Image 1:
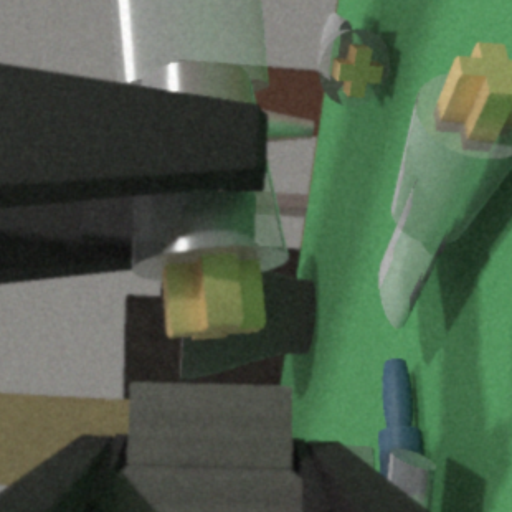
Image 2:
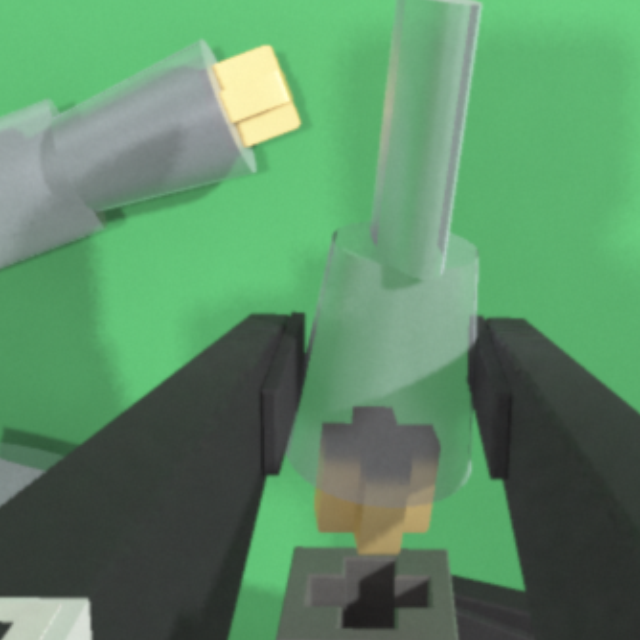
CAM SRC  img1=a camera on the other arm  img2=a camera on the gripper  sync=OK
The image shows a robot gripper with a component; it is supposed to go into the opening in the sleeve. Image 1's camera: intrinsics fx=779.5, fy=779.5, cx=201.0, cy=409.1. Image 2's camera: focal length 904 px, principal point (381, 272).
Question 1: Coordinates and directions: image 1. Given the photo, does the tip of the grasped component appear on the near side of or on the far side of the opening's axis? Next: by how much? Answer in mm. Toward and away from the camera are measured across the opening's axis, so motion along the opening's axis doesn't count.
0.0 mm
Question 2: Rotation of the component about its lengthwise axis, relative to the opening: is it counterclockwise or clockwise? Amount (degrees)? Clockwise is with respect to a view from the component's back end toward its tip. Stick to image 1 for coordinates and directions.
counterclockwise, 10.0 degrees
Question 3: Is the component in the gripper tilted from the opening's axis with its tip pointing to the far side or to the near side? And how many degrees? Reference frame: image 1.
far side, 5.8 degrees
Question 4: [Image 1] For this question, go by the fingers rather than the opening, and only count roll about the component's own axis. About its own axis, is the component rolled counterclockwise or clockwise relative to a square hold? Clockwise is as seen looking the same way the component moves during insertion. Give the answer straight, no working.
counterclockwise
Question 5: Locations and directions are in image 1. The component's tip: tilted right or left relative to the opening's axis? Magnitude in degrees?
right, 6.4 degrees
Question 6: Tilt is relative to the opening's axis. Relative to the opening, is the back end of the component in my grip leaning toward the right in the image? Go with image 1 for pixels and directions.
No
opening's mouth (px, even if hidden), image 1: (211, 396)
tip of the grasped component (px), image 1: (216, 332)
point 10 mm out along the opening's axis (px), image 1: (212, 340)
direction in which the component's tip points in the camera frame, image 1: [0.09, 1.00, -0.03]
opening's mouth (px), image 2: (369, 590)
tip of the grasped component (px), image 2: (370, 520)
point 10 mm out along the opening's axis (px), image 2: (369, 531)
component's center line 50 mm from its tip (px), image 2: (410, 206)
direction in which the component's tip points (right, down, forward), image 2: [-0.11, 0.94, 0.33]
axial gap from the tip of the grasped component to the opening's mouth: 11.5 mm
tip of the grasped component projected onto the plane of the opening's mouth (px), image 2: (369, 588)
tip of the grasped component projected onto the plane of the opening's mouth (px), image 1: (214, 396)
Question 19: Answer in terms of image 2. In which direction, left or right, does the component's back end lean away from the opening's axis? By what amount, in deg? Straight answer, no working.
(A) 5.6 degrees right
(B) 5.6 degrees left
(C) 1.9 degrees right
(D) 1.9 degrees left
A
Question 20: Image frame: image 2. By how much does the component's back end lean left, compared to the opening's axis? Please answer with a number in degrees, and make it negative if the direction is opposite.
-5.6
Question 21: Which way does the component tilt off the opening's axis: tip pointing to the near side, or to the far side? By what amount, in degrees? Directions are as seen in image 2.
far side, 6.6 degrees
